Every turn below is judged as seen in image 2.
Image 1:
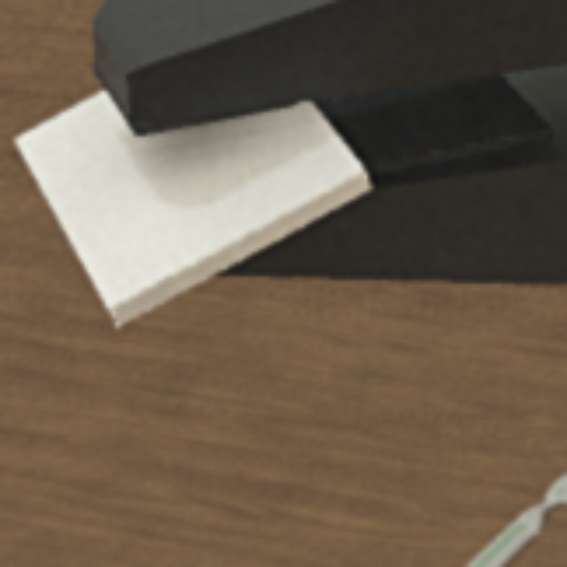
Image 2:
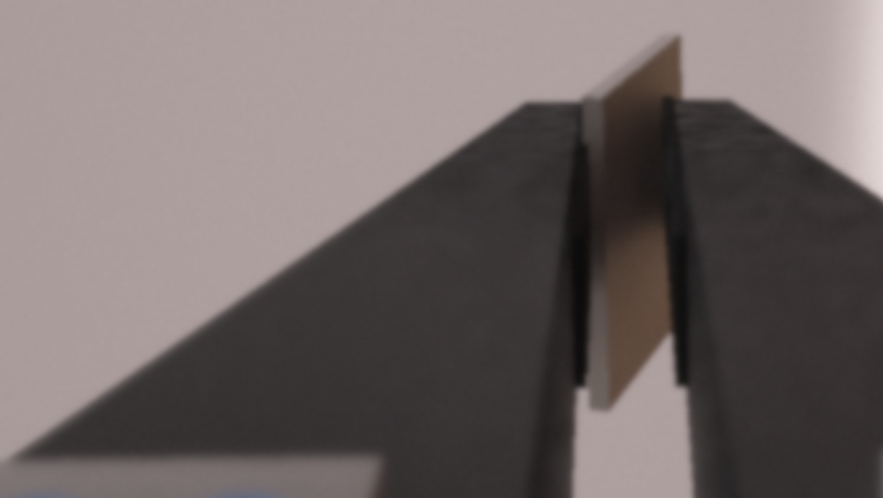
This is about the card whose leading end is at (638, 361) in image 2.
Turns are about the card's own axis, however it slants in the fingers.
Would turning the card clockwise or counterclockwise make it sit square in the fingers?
Counterclockwise
